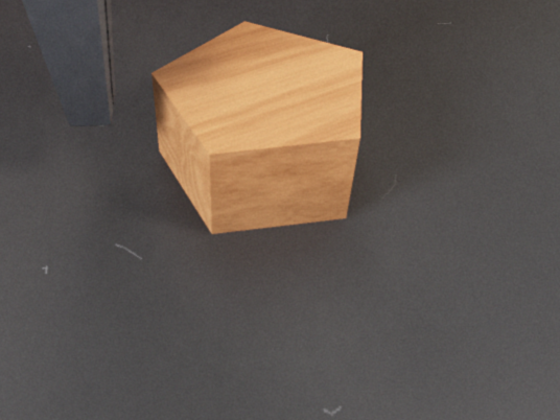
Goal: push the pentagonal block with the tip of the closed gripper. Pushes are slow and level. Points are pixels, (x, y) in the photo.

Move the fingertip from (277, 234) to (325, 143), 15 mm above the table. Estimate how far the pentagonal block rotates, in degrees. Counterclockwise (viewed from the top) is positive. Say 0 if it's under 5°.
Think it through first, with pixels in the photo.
In the photo, it goes mostly up.
The center of mass is at (263, 124). Projected to the push's height, it's at (262, 129).
The push's line passes right of the center of mass.
Pushing up, right of the center of mass, turns it counterclockwise.
Answer: 27
